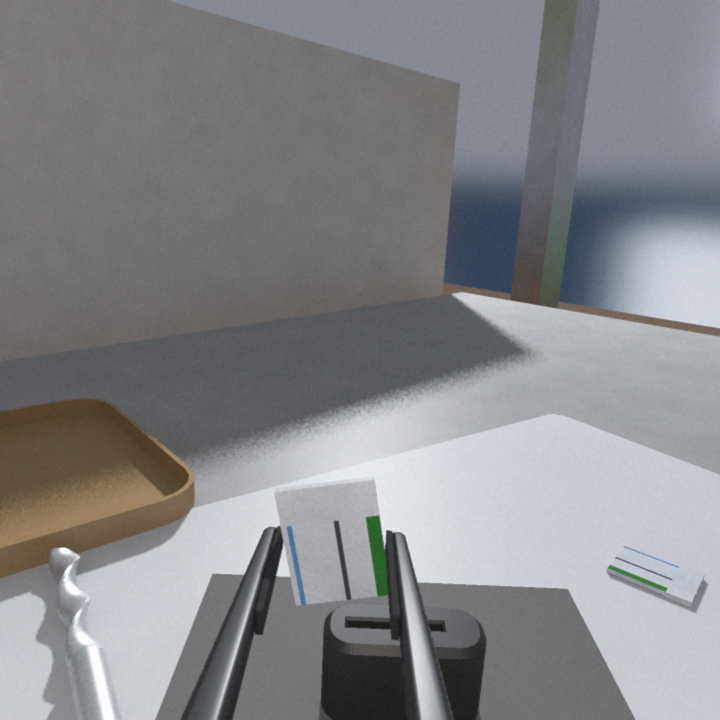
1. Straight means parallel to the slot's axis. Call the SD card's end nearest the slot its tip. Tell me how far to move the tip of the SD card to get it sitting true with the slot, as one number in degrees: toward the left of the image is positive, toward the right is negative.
10°
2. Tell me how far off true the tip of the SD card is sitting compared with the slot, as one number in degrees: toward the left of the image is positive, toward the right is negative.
-10°
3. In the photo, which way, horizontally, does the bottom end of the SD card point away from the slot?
Right
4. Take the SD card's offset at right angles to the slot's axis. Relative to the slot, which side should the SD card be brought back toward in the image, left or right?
Right
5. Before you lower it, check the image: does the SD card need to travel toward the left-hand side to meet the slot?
No
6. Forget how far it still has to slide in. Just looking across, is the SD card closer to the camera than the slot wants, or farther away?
closer
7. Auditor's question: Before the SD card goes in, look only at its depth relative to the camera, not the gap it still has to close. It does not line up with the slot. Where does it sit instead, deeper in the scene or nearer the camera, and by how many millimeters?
Nearer the camera, 3.6 mm
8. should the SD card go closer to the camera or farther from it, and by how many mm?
farther from the camera, 3.6 mm
